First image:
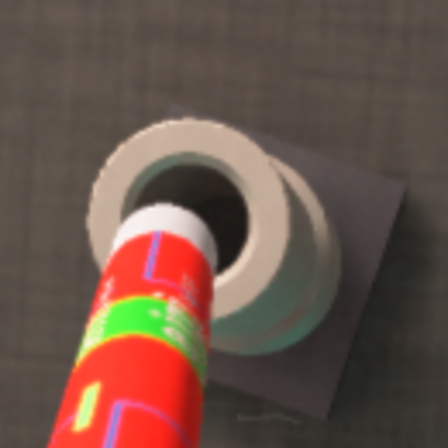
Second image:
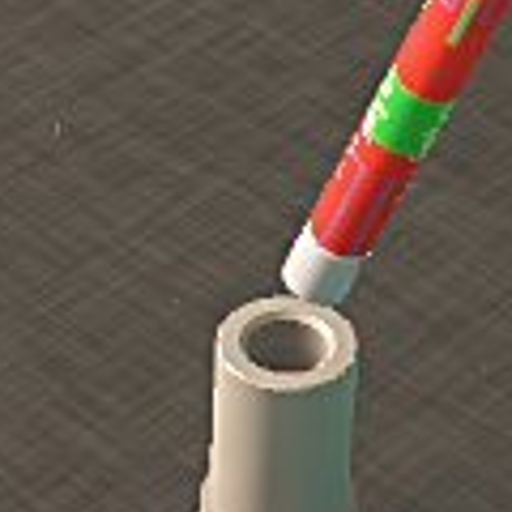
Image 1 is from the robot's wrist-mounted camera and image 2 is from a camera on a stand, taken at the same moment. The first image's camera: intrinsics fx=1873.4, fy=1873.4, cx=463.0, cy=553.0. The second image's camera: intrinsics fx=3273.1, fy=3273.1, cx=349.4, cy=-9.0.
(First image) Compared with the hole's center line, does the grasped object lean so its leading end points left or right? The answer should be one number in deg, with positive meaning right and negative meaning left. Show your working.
Leading end at x=165, y=254
50 mm back along its center line: x=140, y=379
If it were straight, that would be at x=80, y=210
The difference has a component of 51.8 px right
At about 10.44 px/mm, that's 51.8 / 10.44 = 5.0 mm
Its rear end leans asin(5.0 / 50) = 6° that way, so its leading end points left
So: -6
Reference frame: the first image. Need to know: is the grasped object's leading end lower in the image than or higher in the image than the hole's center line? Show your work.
Leading end at x=165, y=254, hole at x=189, y=222
Gap along the axis ≈ 17.3 mm
Pushed straight in, it lands at x=187, y=265
Its miss has a component of 42.8 px down in the image
Scale that way ≈ 7.74 px/mm
Offset = 42.8 / 7.74 = 5.5 mm
So: lower
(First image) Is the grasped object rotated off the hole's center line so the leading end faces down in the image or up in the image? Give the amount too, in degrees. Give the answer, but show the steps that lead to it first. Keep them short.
Leading end at x=165, y=254
50 mm back along its center line: x=140, y=379
If it were straight, that would be at x=80, y=210
The difference has a component of 166.9 px down in the image
At about 10.52 px/mm, that's 166.9 / 10.52 = 15.9 mm
Its rear end leans asin(15.9 / 50) = 19° that way, so its leading end points up in the image
So: 19° up
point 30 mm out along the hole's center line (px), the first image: x=150, y=196
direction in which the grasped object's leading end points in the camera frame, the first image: [-0.10, -0.39, 0.92]
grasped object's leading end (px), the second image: x=313, y=283
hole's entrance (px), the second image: x=287, y=341
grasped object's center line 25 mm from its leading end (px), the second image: x=362, y=194
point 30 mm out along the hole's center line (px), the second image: x=293, y=216
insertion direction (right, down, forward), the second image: [-0.05, 0.82, 0.57]
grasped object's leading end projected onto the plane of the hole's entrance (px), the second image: x=309, y=355
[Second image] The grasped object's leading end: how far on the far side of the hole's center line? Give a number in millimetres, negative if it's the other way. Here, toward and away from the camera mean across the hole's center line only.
-3.6
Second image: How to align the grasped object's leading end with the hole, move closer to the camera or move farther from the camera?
farther
